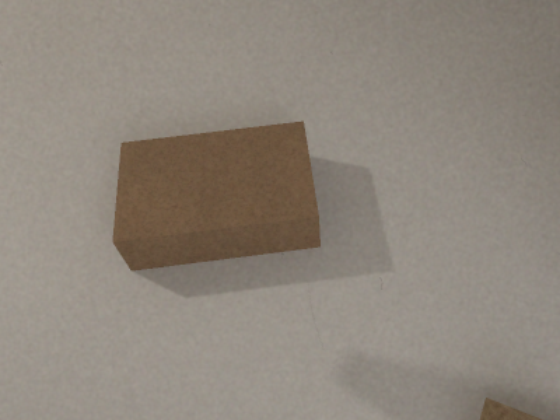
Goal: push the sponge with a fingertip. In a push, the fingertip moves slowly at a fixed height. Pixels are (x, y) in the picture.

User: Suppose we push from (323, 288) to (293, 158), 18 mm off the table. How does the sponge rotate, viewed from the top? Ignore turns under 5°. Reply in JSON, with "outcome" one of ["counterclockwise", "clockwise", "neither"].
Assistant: {"outcome": "counterclockwise"}
